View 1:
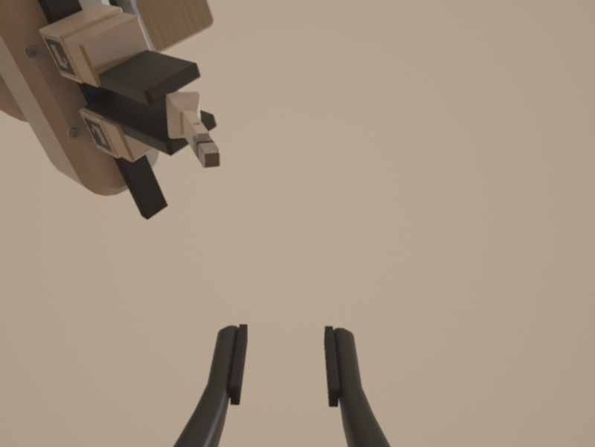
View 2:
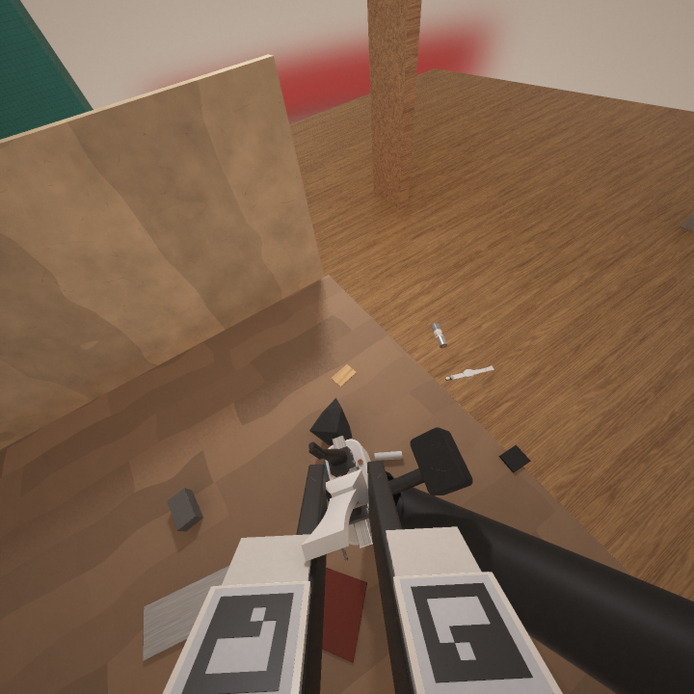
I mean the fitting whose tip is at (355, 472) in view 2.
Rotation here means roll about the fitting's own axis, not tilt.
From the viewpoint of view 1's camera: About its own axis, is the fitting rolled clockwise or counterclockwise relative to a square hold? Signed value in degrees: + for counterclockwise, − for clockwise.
-16.9
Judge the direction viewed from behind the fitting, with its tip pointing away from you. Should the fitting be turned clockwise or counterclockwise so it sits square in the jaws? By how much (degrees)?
16.9° clockwise
